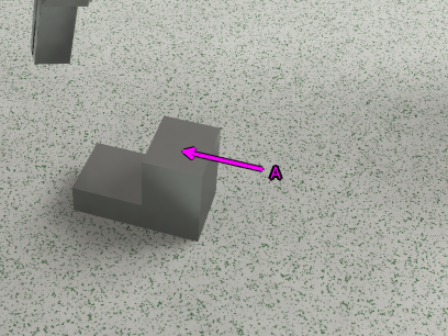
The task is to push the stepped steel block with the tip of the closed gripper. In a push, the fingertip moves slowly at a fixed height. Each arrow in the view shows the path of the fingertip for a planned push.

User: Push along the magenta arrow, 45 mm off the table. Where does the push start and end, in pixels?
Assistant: From (261, 169) to (184, 151)

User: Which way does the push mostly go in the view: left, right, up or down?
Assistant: left

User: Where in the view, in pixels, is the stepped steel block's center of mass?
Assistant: (161, 180)

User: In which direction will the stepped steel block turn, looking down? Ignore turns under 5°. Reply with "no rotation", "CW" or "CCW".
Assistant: no rotation
